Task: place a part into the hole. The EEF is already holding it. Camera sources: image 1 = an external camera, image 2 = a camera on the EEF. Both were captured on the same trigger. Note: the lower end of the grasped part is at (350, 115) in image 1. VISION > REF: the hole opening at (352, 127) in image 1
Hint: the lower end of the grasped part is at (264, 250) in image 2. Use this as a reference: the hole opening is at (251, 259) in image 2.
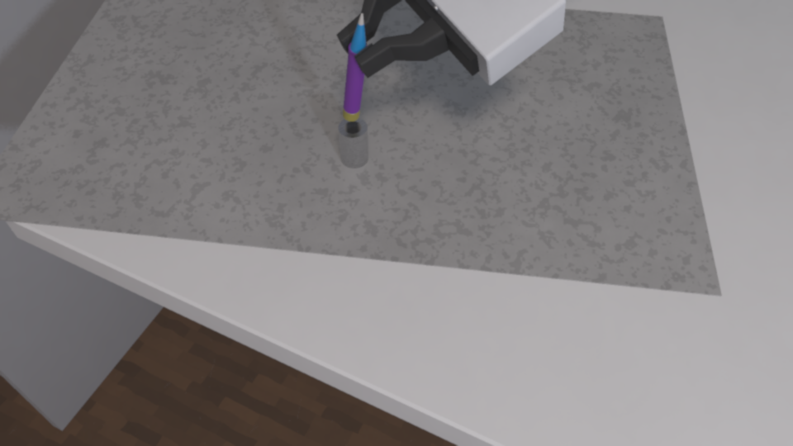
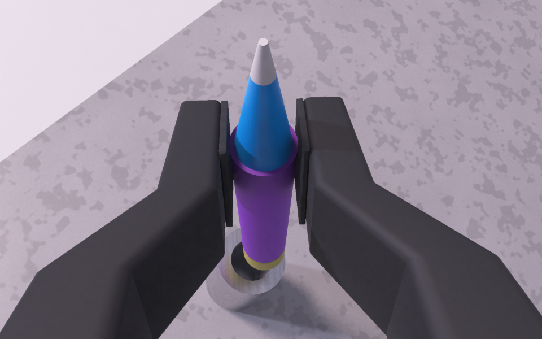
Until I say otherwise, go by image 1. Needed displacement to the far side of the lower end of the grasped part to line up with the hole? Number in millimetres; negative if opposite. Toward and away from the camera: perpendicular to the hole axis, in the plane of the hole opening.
-1.4
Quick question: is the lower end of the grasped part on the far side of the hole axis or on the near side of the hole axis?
Far side
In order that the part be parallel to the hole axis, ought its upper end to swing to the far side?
Yes
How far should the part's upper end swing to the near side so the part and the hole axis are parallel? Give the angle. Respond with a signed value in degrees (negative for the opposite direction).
-11
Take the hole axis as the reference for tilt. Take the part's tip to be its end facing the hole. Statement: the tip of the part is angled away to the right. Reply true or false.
false
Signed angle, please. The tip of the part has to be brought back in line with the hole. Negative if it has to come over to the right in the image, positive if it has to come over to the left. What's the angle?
-6°
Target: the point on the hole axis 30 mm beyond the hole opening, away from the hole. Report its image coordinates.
(351, 96)
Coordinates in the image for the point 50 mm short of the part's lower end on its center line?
(355, 70)
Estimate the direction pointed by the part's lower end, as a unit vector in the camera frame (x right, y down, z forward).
[-0.13, 0.47, 0.88]
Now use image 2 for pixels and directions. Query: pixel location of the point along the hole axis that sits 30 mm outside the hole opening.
(272, 232)
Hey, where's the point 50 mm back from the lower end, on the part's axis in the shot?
(263, 189)
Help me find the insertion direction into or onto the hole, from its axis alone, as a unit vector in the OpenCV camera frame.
[-0.22, 0.40, 0.89]
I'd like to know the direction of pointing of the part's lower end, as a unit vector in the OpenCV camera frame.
[-0.01, 0.41, 0.91]
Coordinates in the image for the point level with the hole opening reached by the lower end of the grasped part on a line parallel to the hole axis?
(257, 259)
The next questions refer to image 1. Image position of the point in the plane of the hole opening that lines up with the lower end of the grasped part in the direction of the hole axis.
(351, 126)
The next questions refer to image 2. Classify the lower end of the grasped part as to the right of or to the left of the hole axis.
Right
